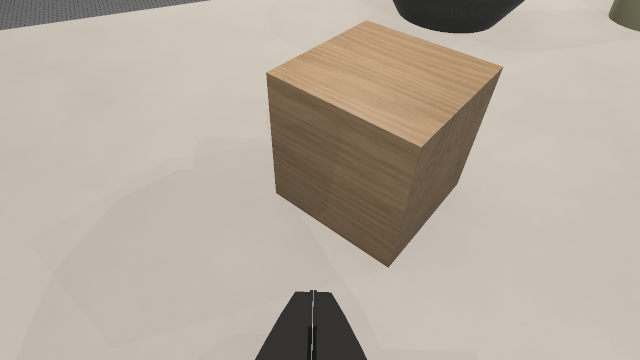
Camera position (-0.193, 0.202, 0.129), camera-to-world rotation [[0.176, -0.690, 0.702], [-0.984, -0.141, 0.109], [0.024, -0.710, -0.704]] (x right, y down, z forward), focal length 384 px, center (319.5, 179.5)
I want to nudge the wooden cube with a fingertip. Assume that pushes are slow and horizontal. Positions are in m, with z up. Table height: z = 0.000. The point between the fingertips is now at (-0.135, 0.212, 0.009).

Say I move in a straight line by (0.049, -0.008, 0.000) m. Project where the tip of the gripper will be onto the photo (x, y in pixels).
(353, 207)

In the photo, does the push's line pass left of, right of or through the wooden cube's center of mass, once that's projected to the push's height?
Through it

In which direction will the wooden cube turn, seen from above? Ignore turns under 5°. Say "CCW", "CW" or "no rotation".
no rotation

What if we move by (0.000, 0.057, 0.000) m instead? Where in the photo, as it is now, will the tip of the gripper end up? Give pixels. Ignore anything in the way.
(149, 283)
